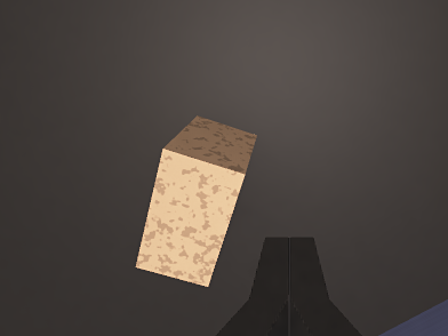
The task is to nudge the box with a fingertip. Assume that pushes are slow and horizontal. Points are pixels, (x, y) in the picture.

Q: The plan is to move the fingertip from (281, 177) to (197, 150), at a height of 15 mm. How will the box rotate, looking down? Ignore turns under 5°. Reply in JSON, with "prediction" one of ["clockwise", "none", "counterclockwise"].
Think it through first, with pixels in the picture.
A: In the picture, it goes mostly left.
The center of mass is at (202, 194). Projected to the push's height, it's at (207, 184).
The push's line passes above the center of mass.
Pushing left, above the center of mass, turns it counterclockwise.
Answer: {"prediction": "counterclockwise"}
